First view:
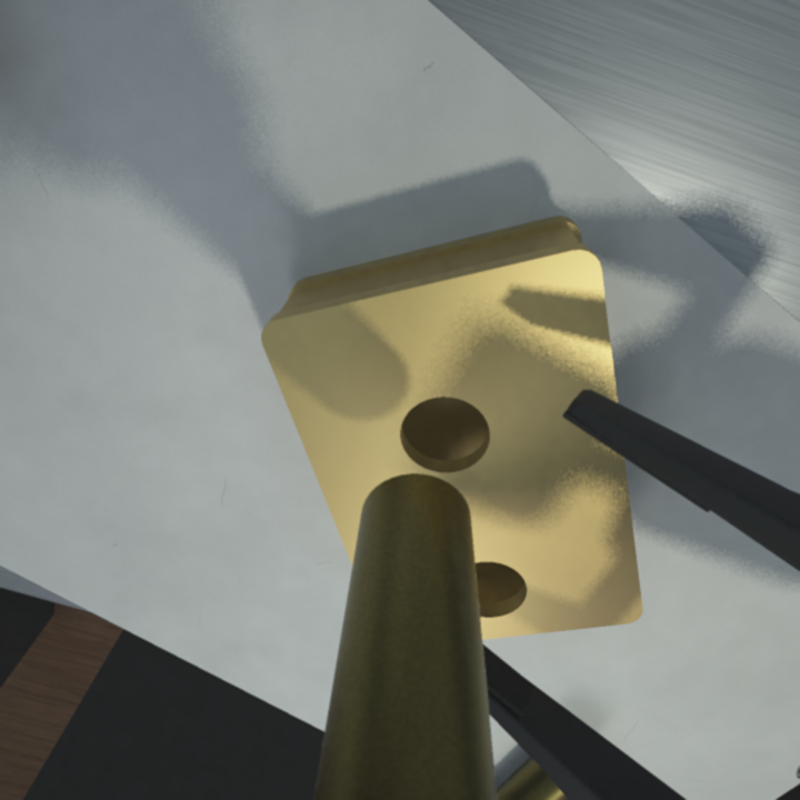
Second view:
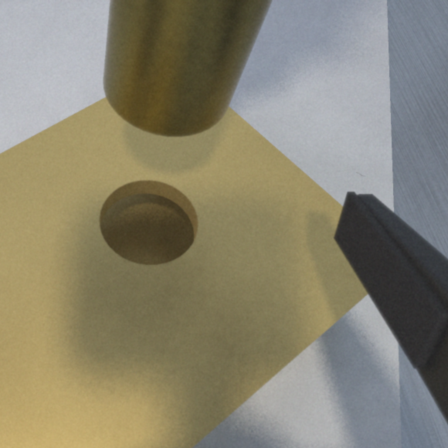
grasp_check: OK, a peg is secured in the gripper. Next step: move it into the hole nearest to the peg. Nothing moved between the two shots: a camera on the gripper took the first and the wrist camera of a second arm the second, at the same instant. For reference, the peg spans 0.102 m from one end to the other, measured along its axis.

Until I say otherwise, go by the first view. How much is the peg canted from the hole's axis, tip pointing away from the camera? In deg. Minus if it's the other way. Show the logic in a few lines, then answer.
If it were straight, the peg would be seen about 40° from end-on
It's seen about 37° from end-on
Its rear end leans 40 - 37 = 3° closer to the camera, so its tip points farther from the camera
Final answer: 3
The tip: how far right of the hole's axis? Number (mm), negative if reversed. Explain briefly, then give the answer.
Tip at x=415, y=519, hole at x=444, y=436
Gap along the axis ≈ 45.2 mm
Pushed straight in, it lands at x=425, y=426
Its miss has a component of 19.9 px left
Scale that way ≈ 3.16 px/mm
Offset = 19.9 / 3.16 = 6.3 mm
Final answer: -6.3
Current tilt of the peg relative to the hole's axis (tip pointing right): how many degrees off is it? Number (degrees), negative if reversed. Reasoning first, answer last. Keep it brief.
Tip at x=415, y=519
50 mm back along its center line: x=409, y=688
If it were straight, that would be at x=397, y=697
The difference has a component of 11.9 px right
At about 5.48 px/mm, that's 11.9 / 5.48 = 2.2 mm
Its rear end leans asin(2.2 / 50) = 3° that way, so its tip points left
Final answer: -3
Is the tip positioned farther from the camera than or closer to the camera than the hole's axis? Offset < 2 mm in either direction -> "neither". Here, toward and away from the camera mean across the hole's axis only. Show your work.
The first view: tip at x=415, y=519, hole at x=444, y=436
The second view: tip at x=167, y=86, hole at x=148, y=220
Let g be the gap along the axis, d the offset away from the first view's camera, and s the offset to the right in the first view
s ≈ -6.3 mm
In the first view it looks 21.6 mm out along the axis: 0.54 g + 0.84 d + 0.02 s = 21.6
In the second view it looks 29.4 mm out along the axis: 0.52 g - 0.41 d - 0.75 s = 29.4
Solving: g = 45.0 mm, d = -3.1 mm
Final answer: closer
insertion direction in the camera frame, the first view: [0.09, -0.49, 0.86]
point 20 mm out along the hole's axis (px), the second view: x=154, y=180
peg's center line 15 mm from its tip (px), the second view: x=181, y=28
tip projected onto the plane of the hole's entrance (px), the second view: x=150, y=200
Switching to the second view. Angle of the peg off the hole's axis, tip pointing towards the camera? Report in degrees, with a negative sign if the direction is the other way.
-1
